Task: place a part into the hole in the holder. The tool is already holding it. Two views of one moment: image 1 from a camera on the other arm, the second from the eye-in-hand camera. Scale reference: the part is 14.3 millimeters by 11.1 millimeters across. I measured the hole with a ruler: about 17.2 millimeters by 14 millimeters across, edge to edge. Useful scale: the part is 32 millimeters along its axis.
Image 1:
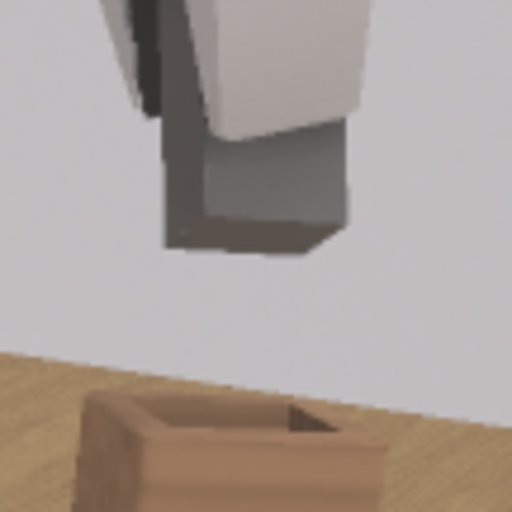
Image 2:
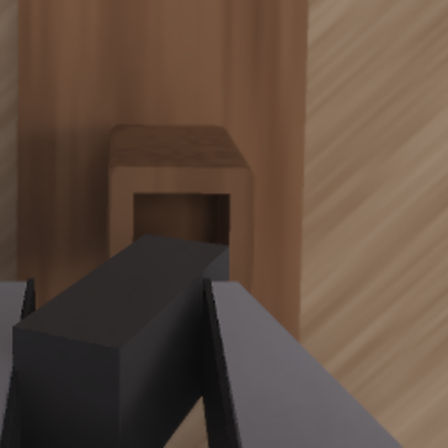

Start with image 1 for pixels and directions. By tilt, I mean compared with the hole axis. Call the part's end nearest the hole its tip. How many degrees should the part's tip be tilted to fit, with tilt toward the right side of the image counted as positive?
-8°
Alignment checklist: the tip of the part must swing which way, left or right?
left
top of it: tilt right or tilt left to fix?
right
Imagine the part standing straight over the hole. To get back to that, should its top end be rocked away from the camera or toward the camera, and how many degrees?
Toward the camera, 24 degrees.
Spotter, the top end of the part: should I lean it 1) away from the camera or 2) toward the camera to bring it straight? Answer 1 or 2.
2
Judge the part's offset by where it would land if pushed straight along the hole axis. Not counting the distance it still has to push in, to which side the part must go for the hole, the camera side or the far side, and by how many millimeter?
To the camera side, 1 mm.
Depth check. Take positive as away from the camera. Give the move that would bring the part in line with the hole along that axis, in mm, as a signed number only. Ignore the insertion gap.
-1
